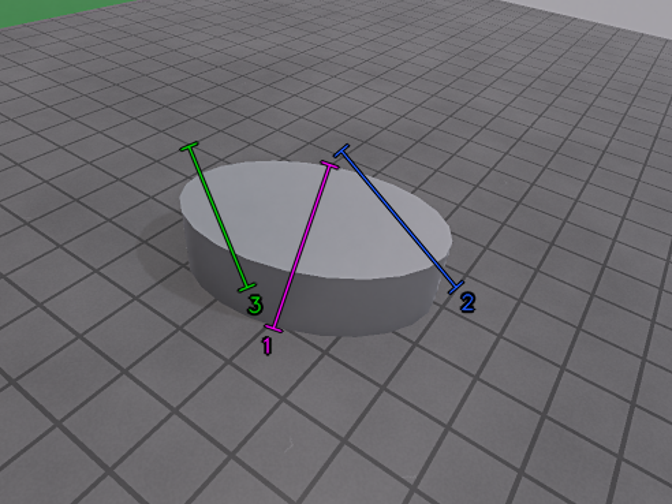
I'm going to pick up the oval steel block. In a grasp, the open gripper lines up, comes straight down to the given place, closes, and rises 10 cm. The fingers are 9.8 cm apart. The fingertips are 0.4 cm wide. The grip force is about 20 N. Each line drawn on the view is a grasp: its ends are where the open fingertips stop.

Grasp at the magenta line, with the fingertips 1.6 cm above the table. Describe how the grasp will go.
It's held firmly, and lifts cleanly.
